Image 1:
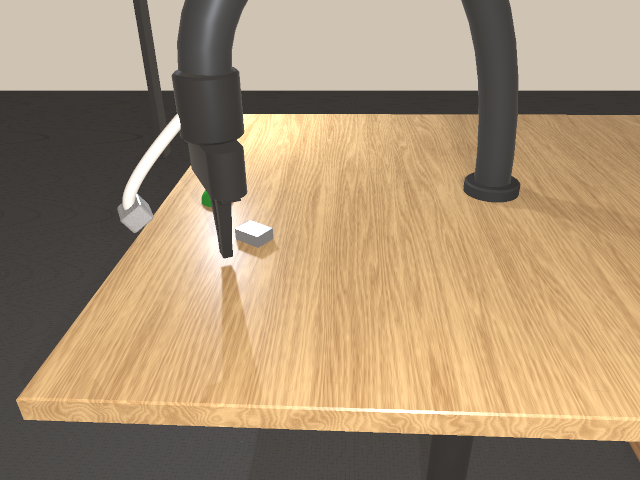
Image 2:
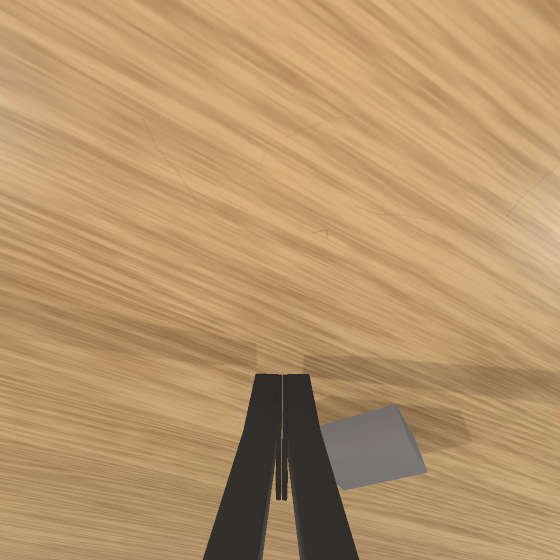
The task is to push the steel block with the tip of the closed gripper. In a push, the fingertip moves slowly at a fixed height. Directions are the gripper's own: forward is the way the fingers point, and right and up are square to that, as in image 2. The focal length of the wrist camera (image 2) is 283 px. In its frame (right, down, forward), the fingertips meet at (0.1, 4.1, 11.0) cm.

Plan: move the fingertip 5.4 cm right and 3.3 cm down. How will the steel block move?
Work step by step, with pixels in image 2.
The push goes from (282, 384) to (401, 433).
In image 2, it goes mostly right.
The center of mass is at (368, 449). Projected to the push's height, it's at (369, 454).
The push's line passes above the center of mass.
Pushing right, above the center of mass, turns it clockwise.
Answer: It slides, and turns clockwise by about 25° (seen from above).

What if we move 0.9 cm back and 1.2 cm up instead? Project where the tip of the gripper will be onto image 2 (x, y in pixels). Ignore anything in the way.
(282, 385)

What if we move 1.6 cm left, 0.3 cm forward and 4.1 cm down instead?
(248, 434)
